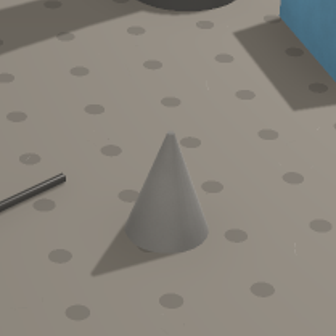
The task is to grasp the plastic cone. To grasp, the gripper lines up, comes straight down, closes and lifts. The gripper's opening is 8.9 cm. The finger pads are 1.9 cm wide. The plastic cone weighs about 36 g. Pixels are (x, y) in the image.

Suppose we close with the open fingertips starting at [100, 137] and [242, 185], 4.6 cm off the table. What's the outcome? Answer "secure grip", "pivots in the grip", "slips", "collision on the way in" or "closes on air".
secure grip
